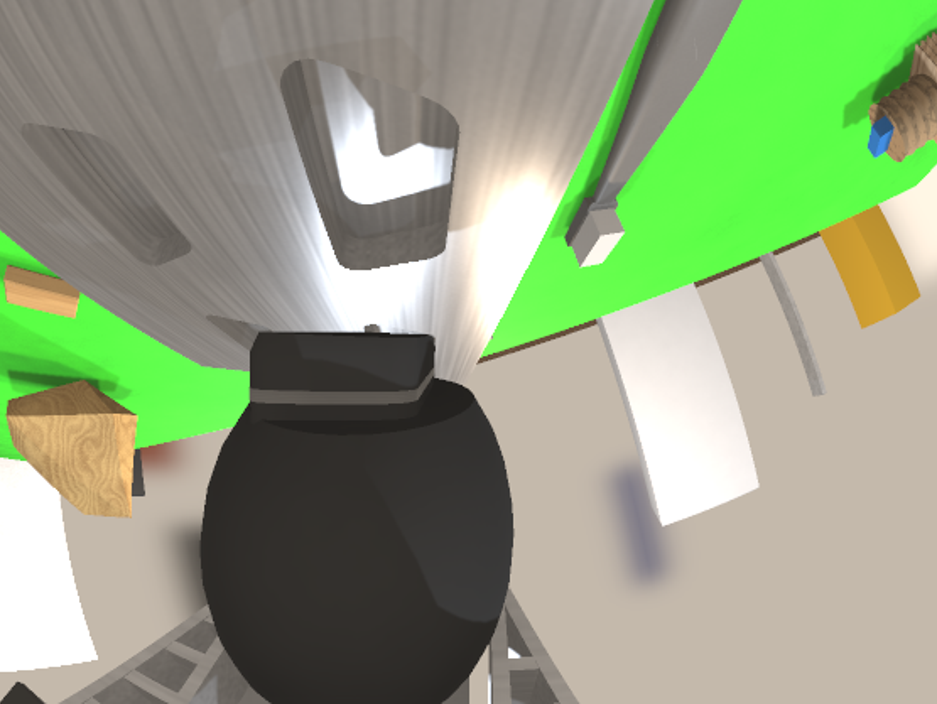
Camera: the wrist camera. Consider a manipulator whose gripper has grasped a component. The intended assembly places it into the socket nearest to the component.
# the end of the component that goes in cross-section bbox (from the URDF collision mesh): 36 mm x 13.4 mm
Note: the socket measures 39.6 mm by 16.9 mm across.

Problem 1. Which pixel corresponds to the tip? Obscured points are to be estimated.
(373, 334)
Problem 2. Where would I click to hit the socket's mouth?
(381, 197)
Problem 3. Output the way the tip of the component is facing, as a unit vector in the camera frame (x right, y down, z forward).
[0.03, -1.00, 0.08]
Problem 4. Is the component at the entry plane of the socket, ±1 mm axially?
no
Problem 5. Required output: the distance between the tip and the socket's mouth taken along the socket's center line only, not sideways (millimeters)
15.0 mm
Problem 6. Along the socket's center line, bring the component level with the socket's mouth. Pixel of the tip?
(384, 227)
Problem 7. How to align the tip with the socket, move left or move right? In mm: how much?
left, 0.9 mm
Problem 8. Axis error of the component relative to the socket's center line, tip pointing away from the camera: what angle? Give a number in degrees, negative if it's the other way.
-19
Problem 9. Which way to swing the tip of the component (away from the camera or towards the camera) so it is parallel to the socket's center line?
away
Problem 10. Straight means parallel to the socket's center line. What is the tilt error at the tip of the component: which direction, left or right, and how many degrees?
Left, 3°
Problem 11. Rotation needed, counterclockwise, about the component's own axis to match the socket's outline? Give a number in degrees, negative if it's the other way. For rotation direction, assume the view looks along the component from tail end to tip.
-5
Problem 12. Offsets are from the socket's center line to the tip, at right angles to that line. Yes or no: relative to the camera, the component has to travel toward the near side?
Yes
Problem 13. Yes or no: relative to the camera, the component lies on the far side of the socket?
Yes
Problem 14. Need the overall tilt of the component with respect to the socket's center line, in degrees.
19°
